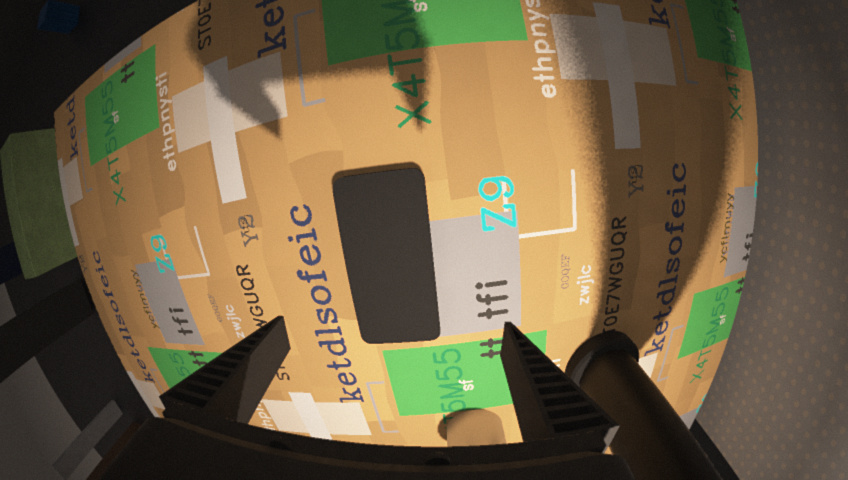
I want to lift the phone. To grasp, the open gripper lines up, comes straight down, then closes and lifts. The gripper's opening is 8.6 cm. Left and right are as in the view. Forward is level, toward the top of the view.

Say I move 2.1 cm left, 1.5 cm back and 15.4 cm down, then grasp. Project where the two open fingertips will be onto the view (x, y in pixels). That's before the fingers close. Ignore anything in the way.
(338, 248) and (438, 249)

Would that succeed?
Yes.

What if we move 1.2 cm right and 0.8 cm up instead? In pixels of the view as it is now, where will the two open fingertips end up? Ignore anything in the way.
(307, 346) and (536, 349)

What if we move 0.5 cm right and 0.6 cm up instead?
(292, 341) and (517, 347)

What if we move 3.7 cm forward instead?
(271, 247) and (512, 249)
